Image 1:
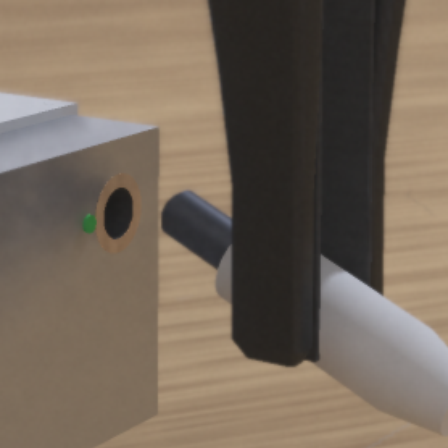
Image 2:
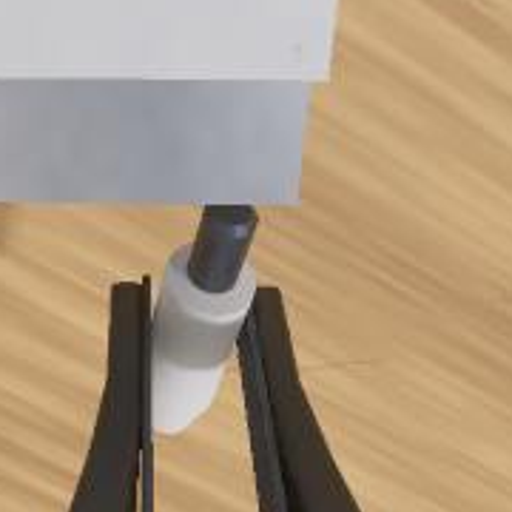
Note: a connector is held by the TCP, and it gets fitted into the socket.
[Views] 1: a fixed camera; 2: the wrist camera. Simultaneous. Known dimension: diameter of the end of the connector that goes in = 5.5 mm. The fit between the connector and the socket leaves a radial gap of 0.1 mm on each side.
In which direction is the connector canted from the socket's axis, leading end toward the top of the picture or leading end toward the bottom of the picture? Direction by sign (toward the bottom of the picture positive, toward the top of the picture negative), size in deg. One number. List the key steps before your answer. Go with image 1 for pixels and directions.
Leading end at (173, 208)
30 mm back along its center line: (384, 355)
If it were straight, that would be at (421, 249)
The difference has a component of 110.8 px toward the bottom of the picture
At about 10.0 px/mm, that's 110.8 / 10.0 = 11.1 mm
Its rear end leans asin(11.1 / 30) = 22° that way, so its leading end points toward the top of the picture
Answer: -22
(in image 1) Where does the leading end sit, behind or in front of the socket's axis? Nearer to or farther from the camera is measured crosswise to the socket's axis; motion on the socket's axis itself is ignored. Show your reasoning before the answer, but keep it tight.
Image 1: leading end at (173, 208), socket at (118, 213)
Image 2: leading end at (232, 210), socket at (198, 162)
Let g be the gap along the axis, d the offset away from image 1's camera, and s the offset downward in image 1
s ≈ -1.5 mm
In image 1 it looks 5.8 mm out along the axis: 0.83 g + 0.56 d = 5.8
In image 2 it looks 3.6 mm across the axis (right is positive): 0.92 d - 0.38 s = 3.6
Solving: g = 4.8 mm, d = 3.3 mm
Answer: Behind
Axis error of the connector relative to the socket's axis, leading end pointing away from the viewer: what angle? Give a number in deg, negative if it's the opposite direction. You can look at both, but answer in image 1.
0
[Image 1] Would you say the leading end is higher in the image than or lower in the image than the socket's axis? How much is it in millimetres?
1.5 mm higher
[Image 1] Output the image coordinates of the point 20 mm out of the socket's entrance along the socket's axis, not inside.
(276, 240)
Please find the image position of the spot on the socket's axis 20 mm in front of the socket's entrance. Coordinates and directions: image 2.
(188, 333)
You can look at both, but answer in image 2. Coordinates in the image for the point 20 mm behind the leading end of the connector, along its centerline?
(194, 324)
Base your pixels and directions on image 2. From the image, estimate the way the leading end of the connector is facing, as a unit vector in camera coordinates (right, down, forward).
[0.11, -0.65, -0.75]
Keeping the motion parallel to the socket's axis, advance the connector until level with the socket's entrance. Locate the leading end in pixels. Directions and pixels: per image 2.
(236, 165)
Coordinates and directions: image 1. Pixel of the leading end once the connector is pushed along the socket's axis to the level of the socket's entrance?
(136, 202)
